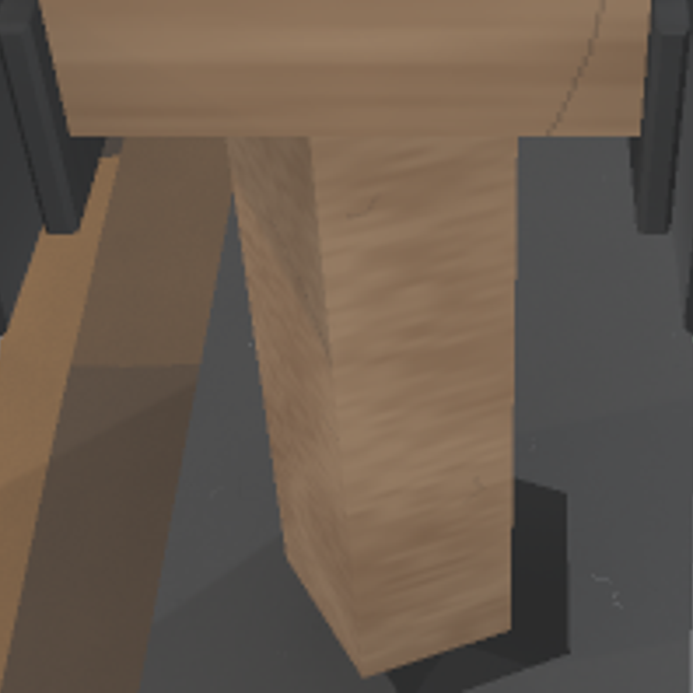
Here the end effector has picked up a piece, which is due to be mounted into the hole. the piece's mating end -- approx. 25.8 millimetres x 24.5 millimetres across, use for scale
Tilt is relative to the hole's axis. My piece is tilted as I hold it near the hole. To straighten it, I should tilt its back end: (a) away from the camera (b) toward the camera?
b
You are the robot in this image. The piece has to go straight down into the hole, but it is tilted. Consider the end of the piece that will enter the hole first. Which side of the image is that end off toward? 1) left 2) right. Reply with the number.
1
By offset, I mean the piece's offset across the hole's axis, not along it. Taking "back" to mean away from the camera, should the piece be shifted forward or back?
forward
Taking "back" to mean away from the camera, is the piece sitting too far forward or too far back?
too far back
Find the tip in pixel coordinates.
(410, 557)
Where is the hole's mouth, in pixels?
(458, 571)
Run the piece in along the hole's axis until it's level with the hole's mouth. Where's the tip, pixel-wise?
(412, 570)
